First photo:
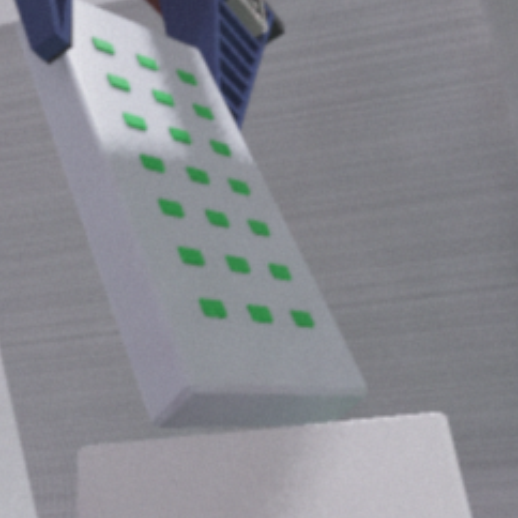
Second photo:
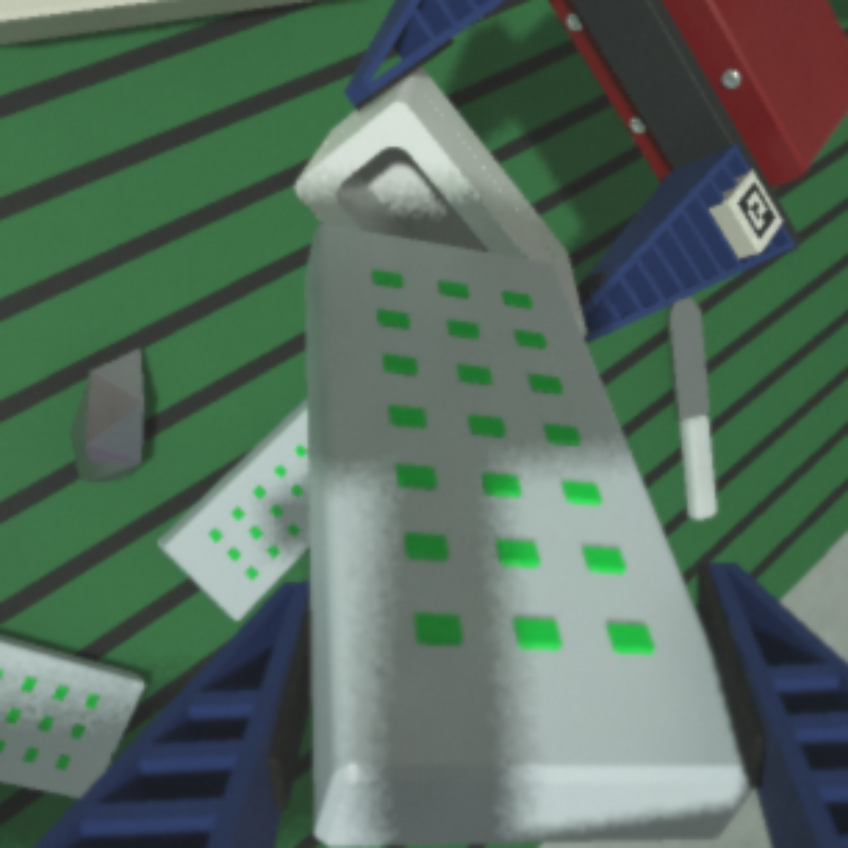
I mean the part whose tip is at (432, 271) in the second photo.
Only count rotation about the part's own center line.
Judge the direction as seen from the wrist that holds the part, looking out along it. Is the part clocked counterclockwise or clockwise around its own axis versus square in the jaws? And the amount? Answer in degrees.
19° clockwise
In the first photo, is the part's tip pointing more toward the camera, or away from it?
Toward
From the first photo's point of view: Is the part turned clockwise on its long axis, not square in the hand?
No
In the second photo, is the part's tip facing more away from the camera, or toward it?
Away
